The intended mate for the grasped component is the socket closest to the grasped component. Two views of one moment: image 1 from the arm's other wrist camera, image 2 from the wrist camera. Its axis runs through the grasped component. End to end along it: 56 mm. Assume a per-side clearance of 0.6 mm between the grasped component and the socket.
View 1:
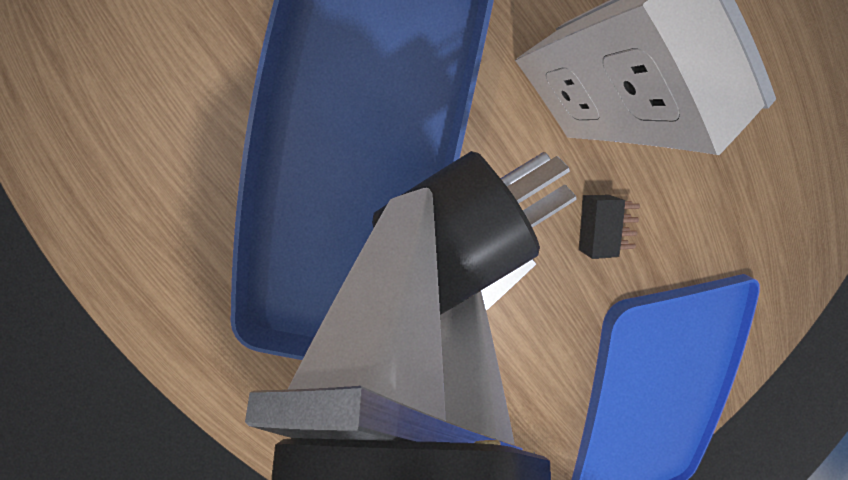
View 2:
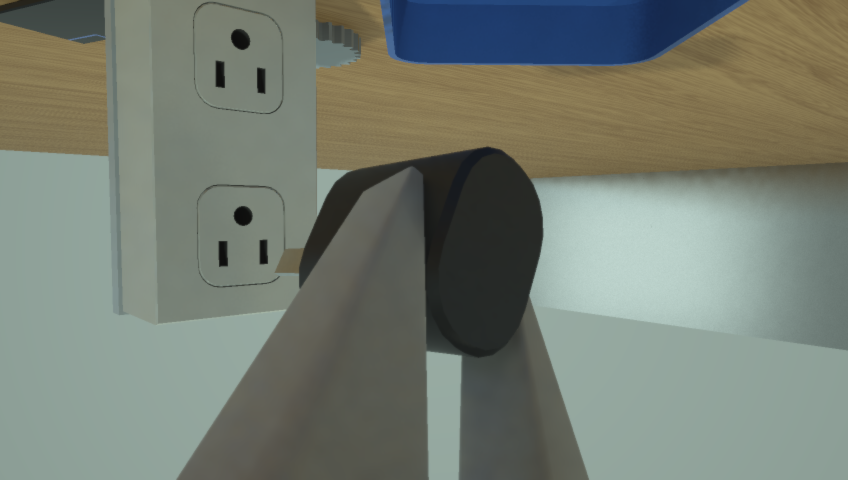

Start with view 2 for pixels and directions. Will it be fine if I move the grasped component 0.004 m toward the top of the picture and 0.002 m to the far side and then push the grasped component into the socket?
No. Swing the grasped component's rear end 4° toward the bottom of the picture and 5° to the near side, pivoting on its tip. Twist it 30° counterclockwise, as seen from its rear end. Then make that move, and slide it straight in.

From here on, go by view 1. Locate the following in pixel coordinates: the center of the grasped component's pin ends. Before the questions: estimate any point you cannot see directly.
(558, 168)

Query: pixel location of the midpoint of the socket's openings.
(639, 87)

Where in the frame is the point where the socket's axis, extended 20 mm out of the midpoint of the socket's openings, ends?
(600, 118)

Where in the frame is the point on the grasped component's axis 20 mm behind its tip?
(503, 202)

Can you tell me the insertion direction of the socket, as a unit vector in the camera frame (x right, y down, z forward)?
[0.78, -0.62, -0.09]

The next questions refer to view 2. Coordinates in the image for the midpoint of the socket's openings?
(243, 235)

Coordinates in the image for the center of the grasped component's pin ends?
(309, 255)

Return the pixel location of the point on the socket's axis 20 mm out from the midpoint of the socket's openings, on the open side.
(275, 237)

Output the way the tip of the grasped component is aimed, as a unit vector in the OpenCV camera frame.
[-0.73, 0.02, 0.69]

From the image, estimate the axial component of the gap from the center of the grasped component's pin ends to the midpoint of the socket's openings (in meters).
0.043

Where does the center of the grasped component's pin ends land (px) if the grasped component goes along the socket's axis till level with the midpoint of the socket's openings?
(234, 247)

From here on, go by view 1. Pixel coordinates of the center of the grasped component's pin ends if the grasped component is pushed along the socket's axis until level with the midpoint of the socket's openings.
(649, 93)
